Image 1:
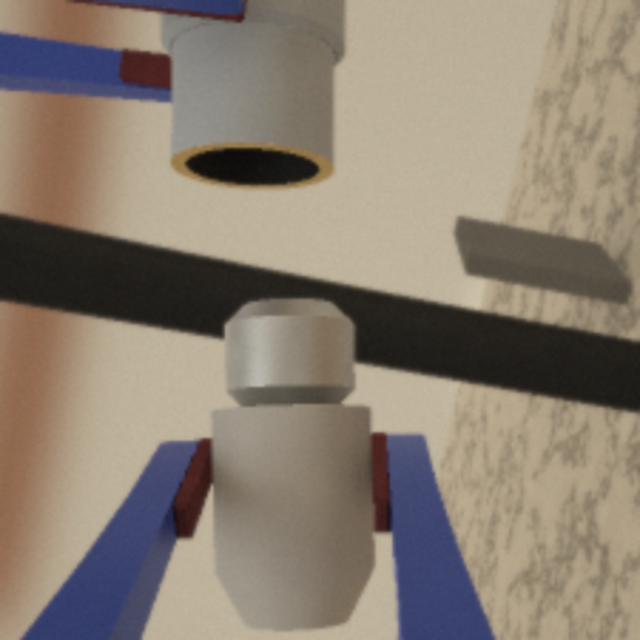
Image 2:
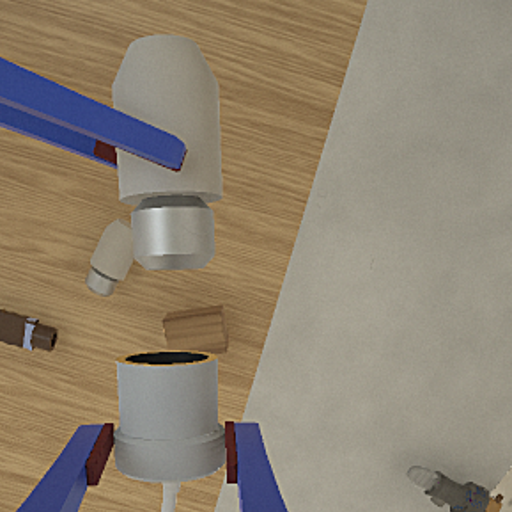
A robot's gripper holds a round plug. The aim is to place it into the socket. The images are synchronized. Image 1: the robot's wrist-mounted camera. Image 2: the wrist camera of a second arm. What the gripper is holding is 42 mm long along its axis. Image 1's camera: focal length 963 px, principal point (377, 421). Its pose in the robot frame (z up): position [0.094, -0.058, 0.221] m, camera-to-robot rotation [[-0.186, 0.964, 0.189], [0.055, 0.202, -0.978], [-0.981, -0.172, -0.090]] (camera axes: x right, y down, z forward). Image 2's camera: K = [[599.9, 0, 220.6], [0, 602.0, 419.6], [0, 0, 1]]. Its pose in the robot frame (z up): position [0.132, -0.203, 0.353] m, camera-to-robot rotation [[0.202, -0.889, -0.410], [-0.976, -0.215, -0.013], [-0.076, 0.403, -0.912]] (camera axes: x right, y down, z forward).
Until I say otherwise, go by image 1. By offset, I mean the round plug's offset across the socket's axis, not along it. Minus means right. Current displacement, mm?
-4.9 mm
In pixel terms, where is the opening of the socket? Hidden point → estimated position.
(253, 167)
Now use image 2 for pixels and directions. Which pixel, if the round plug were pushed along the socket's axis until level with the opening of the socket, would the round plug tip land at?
(177, 354)
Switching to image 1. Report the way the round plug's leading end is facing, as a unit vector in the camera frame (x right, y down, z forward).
[-0.03, -1.00, 0.05]
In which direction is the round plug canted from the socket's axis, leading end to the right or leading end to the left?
left
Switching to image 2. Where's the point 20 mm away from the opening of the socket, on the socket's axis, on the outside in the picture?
(163, 260)
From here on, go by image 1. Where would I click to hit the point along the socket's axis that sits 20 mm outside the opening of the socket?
(251, 317)
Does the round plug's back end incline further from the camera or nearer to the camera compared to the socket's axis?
nearer
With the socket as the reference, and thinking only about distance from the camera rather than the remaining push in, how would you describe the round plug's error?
Further from the camera than the target
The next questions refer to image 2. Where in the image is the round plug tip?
(175, 269)
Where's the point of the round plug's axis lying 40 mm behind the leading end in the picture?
(164, 61)
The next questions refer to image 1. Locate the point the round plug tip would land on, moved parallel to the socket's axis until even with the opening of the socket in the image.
(290, 172)
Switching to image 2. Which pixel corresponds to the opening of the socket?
(167, 357)
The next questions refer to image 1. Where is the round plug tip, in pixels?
(288, 306)
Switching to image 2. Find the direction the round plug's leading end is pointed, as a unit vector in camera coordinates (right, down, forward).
[0.04, 0.98, 0.21]
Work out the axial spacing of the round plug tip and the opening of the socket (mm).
18.2 mm
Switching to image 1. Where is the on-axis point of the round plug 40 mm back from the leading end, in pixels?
(296, 605)
